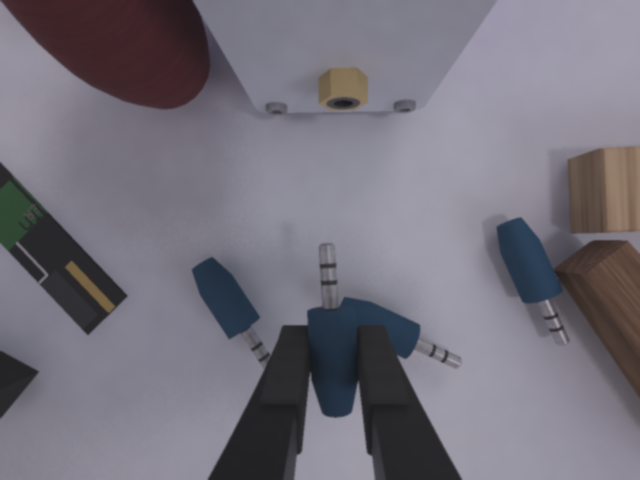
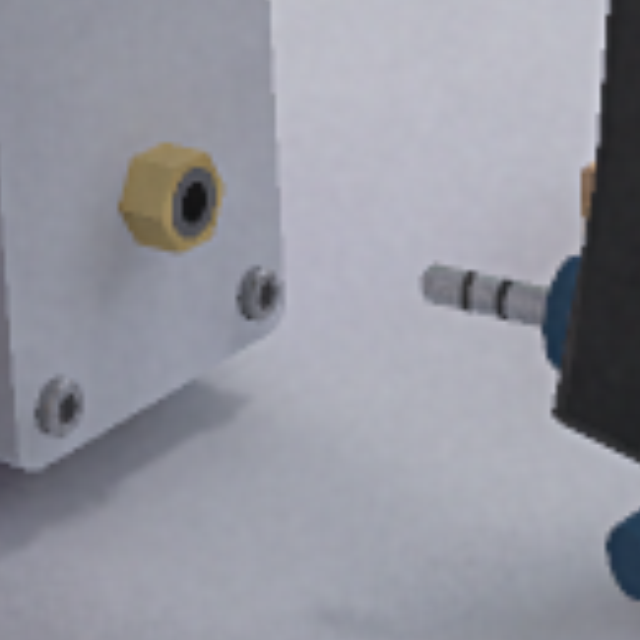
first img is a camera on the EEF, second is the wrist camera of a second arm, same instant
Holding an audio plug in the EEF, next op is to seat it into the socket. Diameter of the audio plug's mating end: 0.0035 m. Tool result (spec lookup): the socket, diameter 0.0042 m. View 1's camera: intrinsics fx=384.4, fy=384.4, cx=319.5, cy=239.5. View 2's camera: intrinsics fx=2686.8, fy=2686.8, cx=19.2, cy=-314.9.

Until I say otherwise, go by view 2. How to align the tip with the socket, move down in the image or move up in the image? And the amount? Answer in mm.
2.0 mm up
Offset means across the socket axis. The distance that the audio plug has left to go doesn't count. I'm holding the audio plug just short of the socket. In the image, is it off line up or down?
down
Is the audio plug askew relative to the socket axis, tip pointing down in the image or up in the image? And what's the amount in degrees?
1.3° down
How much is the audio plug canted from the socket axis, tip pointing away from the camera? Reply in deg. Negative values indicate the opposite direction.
-2.8
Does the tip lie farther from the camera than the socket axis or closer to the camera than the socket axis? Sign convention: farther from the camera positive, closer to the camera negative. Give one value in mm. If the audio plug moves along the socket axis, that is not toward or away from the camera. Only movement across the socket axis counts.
-3.0
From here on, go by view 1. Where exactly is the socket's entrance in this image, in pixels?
(343, 103)
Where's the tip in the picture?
(326, 243)
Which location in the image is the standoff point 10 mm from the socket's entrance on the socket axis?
(343, 151)
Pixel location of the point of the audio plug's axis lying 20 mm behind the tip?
(332, 338)
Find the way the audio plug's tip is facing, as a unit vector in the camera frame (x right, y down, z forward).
[-0.06, -1.00, 0.00]
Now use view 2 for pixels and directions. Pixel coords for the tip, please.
(427, 282)
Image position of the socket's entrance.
(193, 203)
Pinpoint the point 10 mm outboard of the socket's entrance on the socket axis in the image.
(277, 223)
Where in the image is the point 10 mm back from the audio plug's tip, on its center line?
(527, 304)
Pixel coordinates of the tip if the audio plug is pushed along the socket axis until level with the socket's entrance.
(171, 219)
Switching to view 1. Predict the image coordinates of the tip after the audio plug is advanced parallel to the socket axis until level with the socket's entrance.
(325, 104)
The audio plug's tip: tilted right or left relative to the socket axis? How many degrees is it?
3.1° left
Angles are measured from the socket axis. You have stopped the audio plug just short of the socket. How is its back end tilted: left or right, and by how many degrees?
Right, 3.1°
